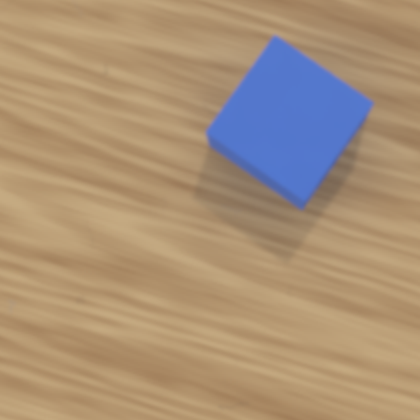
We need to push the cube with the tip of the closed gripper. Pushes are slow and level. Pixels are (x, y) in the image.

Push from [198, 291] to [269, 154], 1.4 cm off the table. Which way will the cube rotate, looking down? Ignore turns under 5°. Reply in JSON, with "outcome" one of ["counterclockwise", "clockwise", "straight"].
{"outcome": "straight"}
